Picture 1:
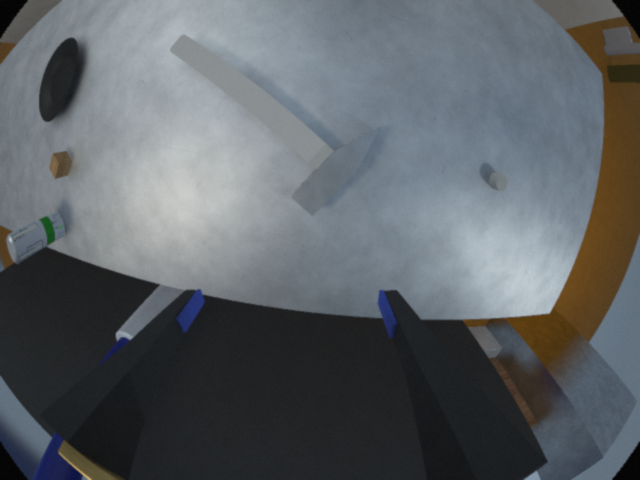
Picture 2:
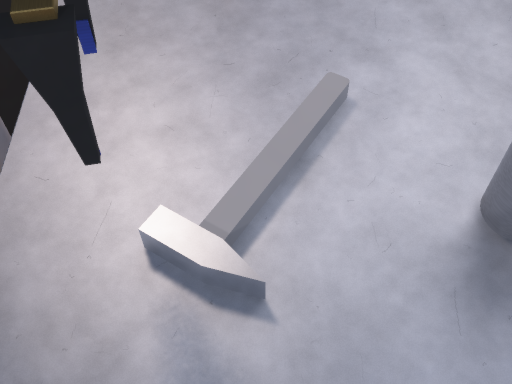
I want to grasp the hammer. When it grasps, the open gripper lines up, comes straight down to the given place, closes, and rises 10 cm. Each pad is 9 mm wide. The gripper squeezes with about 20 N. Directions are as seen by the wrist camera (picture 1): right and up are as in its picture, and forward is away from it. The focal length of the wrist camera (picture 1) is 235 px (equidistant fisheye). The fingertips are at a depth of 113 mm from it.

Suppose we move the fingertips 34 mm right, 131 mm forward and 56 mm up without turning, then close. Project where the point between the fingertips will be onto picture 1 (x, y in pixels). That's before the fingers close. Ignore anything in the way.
(336, 214)

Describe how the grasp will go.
A finger catches its edge, and pushes it aside.

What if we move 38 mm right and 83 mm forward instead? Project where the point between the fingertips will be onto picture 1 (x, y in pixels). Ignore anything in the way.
(345, 274)

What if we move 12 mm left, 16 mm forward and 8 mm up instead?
(269, 277)

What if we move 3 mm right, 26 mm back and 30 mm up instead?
(283, 237)

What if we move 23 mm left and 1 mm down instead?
(242, 298)

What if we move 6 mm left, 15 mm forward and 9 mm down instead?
(279, 307)

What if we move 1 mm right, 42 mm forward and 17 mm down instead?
(297, 307)

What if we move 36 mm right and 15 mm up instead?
(359, 269)

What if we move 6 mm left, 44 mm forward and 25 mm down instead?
(287, 316)
